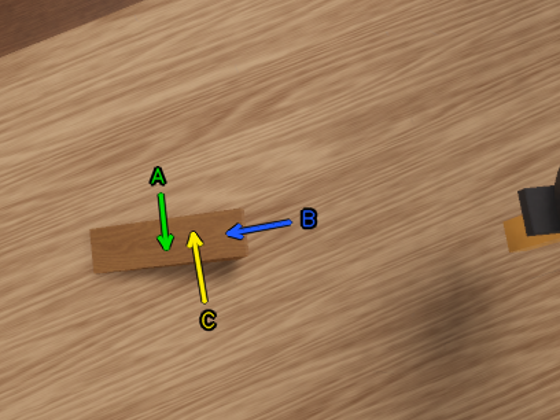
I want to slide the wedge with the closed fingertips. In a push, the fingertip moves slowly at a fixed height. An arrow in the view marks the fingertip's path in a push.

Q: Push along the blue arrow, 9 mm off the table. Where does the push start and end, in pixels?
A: From [289, 222] to [229, 233]

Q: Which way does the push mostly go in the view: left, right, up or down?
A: left

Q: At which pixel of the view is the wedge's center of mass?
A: [186, 240]

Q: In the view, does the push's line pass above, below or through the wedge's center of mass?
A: Through it

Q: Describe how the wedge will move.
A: It slides along with almost no turn.
